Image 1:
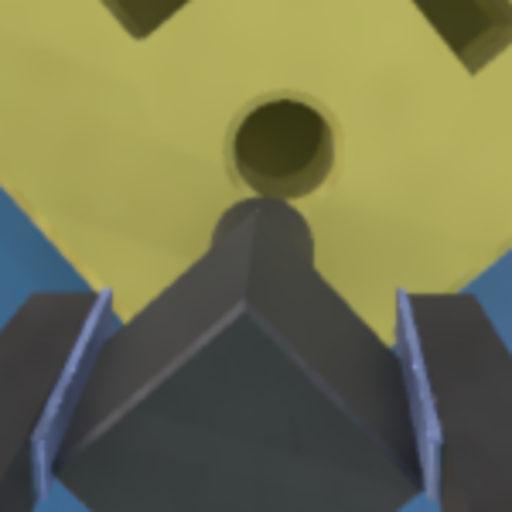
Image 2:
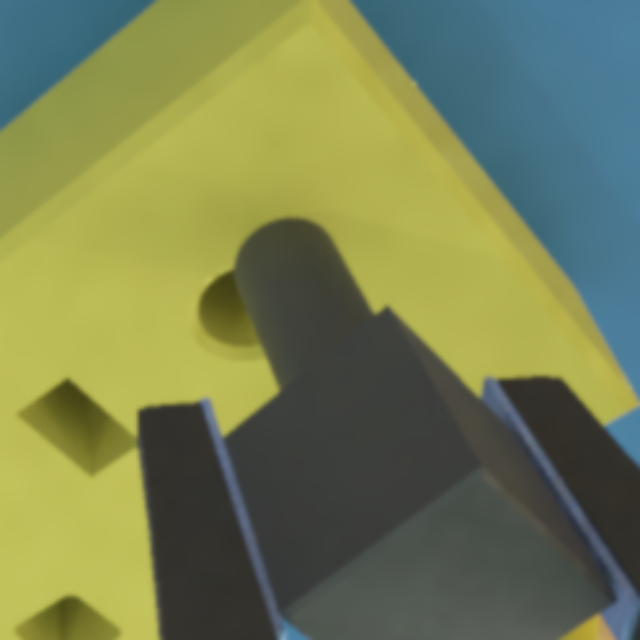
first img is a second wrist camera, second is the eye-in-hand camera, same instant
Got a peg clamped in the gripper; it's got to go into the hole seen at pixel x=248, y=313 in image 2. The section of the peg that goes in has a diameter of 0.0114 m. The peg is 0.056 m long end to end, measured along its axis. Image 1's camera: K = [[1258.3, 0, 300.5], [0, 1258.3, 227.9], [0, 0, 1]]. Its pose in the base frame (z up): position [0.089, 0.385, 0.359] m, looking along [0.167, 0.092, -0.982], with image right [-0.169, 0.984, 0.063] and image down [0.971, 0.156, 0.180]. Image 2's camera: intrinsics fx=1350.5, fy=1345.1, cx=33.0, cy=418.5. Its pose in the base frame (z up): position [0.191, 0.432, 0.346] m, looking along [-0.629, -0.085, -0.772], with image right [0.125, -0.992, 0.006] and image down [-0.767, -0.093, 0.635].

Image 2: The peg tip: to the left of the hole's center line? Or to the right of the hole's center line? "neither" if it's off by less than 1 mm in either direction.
right

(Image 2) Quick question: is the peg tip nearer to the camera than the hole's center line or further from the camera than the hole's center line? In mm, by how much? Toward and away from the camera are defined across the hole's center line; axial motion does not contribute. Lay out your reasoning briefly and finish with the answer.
Leading end at (285, 264), hole at (248, 313)
Gap along the axis ≈ 5.1 mm
Pushed straight in, it lands at (278, 240)
Its miss has a component of 63.3 px nearer to the camera
Scale that way ≈ 7.16 px/mm
Offset = 63.3 / 7.16 = 8.8 mm
Answer: nearer, 8.8 mm

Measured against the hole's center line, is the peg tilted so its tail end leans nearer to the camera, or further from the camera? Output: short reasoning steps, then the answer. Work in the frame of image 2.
Leading end at (285, 264)
50 mm back along its center line: (425, 556)
If it were straight, that would be at (378, 602)
The difference has a component of 31.6 px nearer to the camera
At about 8.46 px/mm, that's 31.6 / 8.46 = 3.7 mm
Its tail end leans asin(3.7 / 50) = 4° that way, so its leading end points further from the camera
Answer: nearer
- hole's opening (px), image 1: (284, 151)
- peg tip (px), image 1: (262, 245)
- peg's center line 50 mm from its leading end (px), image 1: (241, 441)
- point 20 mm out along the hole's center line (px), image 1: (295, 176)
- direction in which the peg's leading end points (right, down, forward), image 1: [0.00, -0.27, 0.96]
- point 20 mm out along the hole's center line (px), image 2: (273, 421)
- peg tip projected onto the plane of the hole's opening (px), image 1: (260, 237)
